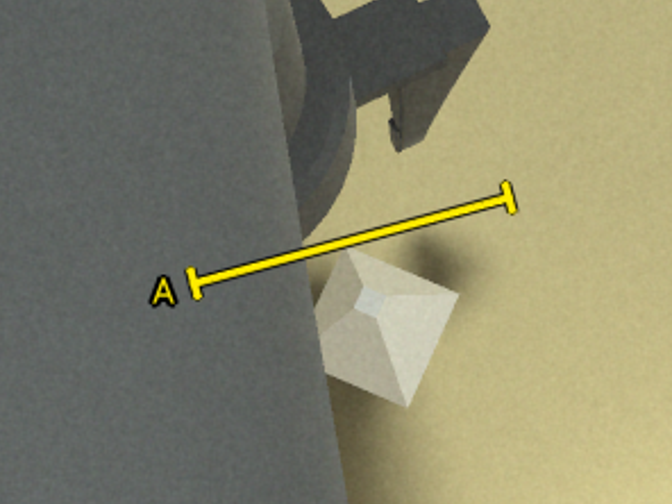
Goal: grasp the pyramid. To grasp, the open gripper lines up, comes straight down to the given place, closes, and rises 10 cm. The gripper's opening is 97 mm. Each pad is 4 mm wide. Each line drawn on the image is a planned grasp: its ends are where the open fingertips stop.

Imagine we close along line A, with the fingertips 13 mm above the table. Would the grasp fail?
Yes
